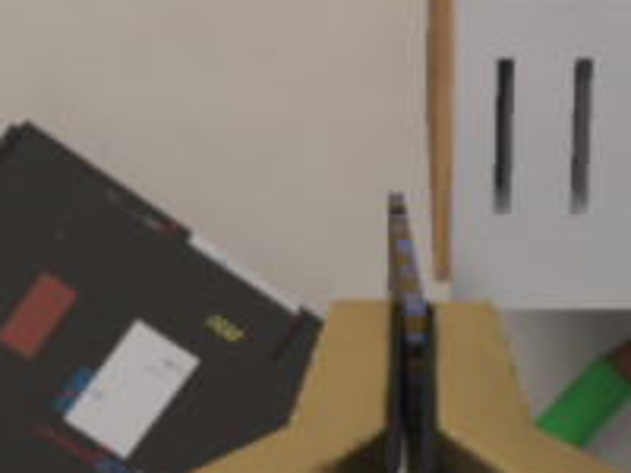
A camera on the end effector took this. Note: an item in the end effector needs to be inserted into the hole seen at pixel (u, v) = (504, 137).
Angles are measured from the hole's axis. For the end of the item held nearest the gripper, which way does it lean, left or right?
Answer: right
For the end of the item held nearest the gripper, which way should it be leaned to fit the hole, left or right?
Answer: left
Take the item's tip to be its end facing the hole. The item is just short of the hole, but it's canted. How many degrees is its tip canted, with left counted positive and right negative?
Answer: +5°
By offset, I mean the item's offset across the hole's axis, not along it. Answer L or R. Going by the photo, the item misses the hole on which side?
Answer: L
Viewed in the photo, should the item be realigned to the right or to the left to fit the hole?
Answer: Right
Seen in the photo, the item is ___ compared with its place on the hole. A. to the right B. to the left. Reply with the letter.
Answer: B
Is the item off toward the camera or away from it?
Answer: away
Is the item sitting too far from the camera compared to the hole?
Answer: Yes
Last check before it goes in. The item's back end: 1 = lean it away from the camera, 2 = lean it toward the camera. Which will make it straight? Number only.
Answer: 2
